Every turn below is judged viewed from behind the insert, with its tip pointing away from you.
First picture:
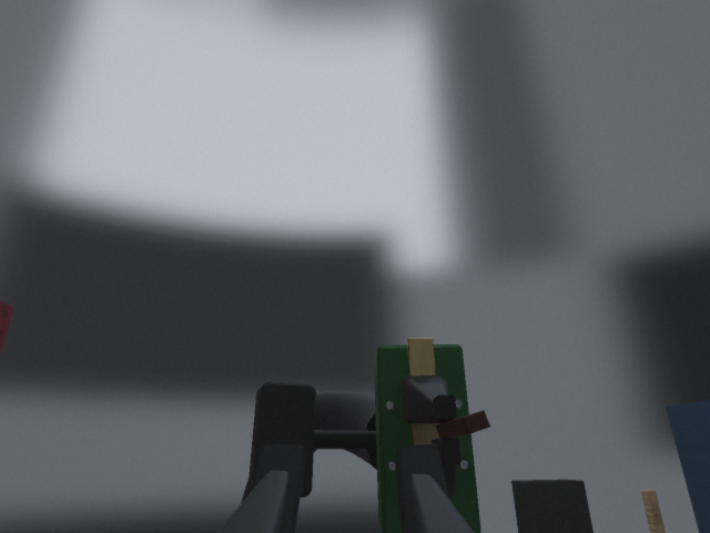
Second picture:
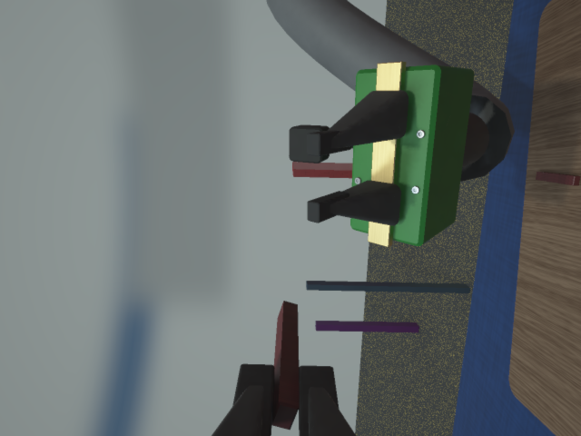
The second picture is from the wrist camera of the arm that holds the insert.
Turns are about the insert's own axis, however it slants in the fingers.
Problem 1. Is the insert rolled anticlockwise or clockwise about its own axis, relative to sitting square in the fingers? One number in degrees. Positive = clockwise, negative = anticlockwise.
16.2

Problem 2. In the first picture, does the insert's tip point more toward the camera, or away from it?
Toward
